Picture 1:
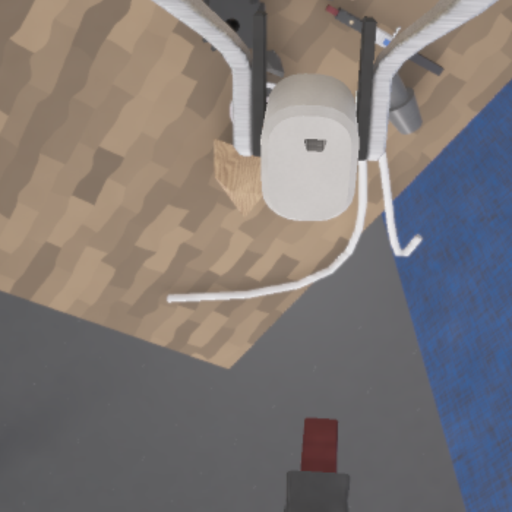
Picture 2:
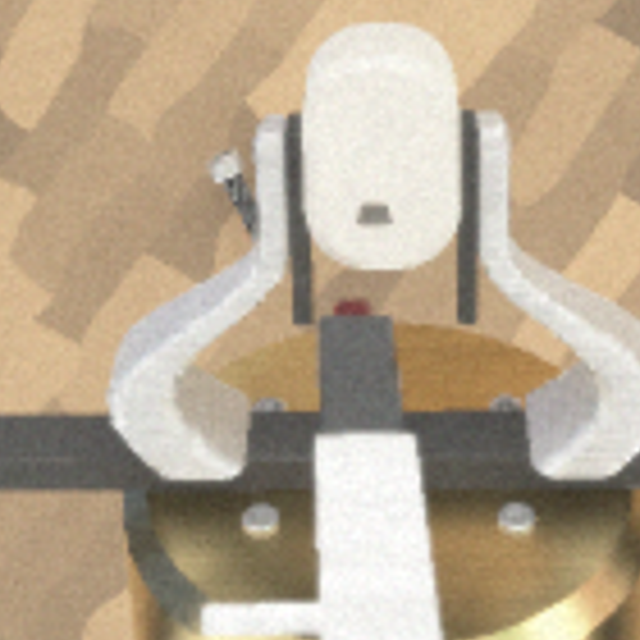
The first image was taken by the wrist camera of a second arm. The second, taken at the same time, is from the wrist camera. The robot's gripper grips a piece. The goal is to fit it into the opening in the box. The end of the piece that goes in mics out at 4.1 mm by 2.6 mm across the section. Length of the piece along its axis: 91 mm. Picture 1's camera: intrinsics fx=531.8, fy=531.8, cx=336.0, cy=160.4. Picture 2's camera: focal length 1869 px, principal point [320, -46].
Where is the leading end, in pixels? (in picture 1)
[321, 424]
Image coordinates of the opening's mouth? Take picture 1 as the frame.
[315, 145]
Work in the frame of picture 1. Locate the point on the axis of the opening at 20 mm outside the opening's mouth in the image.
[313, 210]
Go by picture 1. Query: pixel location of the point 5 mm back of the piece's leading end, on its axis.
[318, 465]
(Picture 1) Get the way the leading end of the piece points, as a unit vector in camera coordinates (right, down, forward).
[0.03, -0.50, 0.86]
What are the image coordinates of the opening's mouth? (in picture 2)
[374, 214]
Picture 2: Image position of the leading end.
[352, 311]
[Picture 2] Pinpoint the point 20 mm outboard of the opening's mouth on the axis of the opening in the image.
[373, 278]
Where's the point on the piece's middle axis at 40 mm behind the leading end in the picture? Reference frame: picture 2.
[371, 552]
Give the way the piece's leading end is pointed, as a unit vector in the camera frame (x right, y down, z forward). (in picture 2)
[-0.02, -0.26, 0.96]
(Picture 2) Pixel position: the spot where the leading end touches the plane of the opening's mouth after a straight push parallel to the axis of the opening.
[359, 141]
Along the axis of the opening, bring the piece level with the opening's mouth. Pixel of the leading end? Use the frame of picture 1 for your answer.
[321, 185]
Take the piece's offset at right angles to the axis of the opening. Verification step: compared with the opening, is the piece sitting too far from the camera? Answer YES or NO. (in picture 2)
NO
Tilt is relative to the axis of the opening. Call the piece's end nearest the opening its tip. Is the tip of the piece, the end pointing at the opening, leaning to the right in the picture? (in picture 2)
No
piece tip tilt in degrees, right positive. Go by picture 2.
-3
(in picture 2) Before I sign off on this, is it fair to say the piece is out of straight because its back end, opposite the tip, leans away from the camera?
Yes
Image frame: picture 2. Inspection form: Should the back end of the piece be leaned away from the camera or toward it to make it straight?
The back end should be leaned 2° toward the camera.
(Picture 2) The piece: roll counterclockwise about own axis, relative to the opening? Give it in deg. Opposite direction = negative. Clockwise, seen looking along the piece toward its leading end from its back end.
0
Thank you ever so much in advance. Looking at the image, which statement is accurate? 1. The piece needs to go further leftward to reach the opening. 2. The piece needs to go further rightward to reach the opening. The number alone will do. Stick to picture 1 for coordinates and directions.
1
